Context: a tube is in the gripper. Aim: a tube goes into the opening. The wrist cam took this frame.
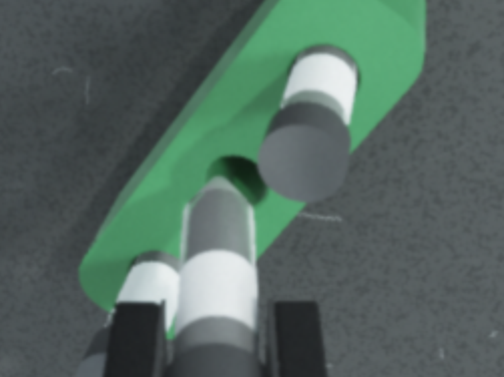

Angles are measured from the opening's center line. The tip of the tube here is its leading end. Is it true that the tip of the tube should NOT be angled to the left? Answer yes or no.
yes
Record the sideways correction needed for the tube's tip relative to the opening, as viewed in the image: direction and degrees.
Right, 11°
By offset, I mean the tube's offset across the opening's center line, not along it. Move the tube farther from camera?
Yes
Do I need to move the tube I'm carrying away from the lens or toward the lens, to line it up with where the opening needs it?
I need to move it away from the lens.
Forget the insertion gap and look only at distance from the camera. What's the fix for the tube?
Move it away from the camera.
